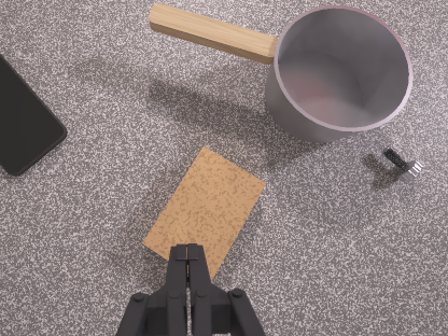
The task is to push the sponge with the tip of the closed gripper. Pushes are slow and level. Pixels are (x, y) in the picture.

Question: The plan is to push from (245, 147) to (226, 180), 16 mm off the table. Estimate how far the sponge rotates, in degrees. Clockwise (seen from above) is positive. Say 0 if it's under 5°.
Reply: 0
